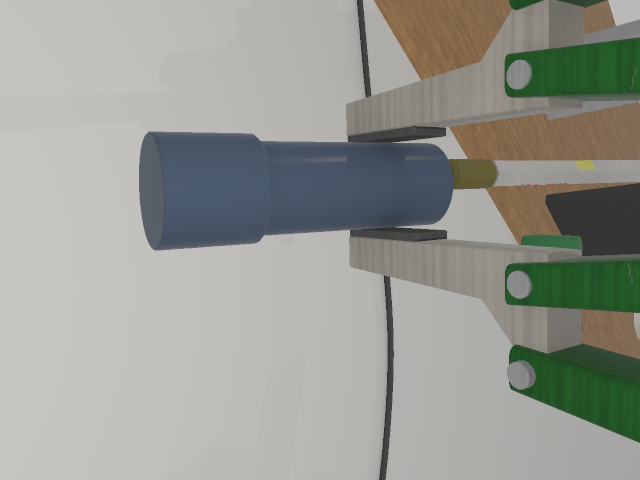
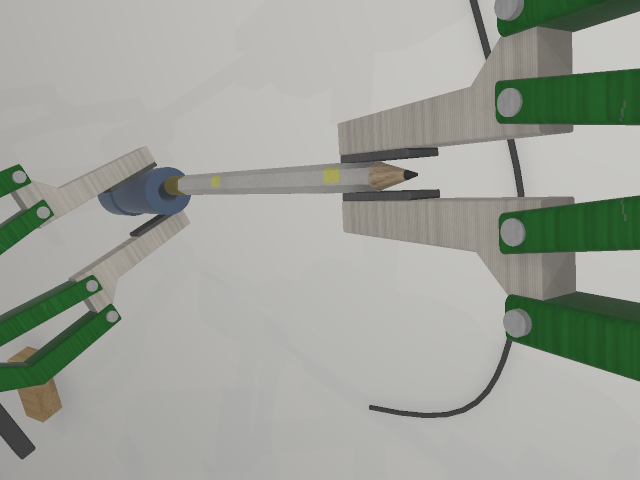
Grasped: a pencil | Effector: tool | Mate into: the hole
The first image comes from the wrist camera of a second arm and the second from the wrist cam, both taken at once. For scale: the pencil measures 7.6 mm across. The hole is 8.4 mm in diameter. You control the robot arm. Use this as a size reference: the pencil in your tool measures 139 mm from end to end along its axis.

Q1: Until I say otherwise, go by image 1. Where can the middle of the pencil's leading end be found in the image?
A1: (446,174)
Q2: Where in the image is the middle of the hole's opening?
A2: (426,184)
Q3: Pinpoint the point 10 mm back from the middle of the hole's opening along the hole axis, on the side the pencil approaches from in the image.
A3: (458,183)
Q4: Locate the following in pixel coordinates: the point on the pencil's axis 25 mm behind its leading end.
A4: (520,173)
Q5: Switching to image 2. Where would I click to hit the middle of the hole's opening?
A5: (168,191)
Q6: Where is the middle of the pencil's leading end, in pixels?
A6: (172,185)
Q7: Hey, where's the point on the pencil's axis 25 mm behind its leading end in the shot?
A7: (197,184)
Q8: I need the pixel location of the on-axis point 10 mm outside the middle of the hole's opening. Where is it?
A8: (178,190)
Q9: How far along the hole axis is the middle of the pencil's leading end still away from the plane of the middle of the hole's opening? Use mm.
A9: 6.4 mm
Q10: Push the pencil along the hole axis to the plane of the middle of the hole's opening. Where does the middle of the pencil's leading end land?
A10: (166,185)
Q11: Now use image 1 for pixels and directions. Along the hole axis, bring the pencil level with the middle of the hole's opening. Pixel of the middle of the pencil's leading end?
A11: (425,174)
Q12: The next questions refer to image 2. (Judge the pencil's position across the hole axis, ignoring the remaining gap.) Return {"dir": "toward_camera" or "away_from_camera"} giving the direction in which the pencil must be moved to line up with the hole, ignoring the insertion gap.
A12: {"dir": "away_from_camera"}
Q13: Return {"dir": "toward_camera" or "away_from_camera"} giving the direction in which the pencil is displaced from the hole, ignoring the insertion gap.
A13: {"dir": "toward_camera"}
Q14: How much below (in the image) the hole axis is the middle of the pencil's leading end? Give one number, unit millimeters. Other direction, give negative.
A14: -2.1
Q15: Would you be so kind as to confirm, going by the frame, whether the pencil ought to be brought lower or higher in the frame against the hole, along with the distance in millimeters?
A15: Lower, 2.1 mm
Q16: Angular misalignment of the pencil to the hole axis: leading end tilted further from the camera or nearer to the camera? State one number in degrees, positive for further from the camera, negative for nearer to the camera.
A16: 0.0
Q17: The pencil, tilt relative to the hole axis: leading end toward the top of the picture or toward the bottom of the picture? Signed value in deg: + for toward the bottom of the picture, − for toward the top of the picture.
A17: 0.0
